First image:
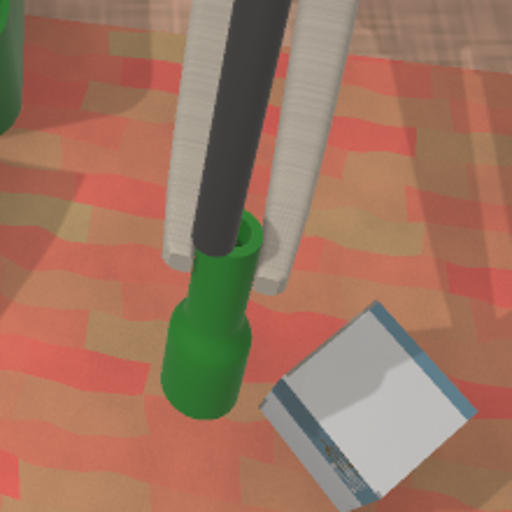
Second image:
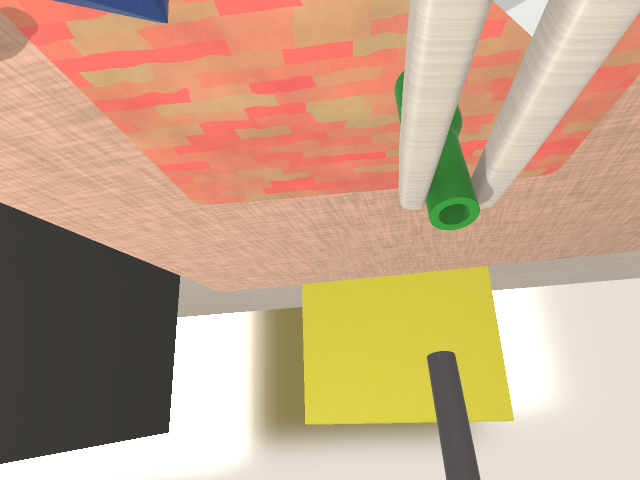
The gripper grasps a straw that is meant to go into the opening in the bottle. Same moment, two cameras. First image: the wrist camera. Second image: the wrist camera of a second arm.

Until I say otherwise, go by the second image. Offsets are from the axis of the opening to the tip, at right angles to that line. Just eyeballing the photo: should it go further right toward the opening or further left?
It should go further right.

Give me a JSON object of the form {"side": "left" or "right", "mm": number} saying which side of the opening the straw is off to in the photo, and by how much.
{"side": "left", "mm": 12}

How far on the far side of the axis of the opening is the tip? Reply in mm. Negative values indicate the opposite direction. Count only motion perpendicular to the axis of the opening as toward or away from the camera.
+24

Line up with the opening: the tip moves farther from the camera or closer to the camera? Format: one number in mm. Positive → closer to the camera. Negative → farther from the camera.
+24
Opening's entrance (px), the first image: (231, 230)
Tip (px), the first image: (213, 238)
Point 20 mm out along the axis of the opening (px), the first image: (243, 170)
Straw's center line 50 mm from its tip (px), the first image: (254, 40)
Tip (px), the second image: (440, 356)
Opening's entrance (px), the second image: (454, 214)
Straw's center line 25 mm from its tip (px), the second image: (458, 453)
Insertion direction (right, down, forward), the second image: [0.00, -0.78, 0.62]
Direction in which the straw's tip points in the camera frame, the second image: [-0.01, -0.80, 0.60]
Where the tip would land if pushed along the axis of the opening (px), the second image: (425, 268)
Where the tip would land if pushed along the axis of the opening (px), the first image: (195, 331)
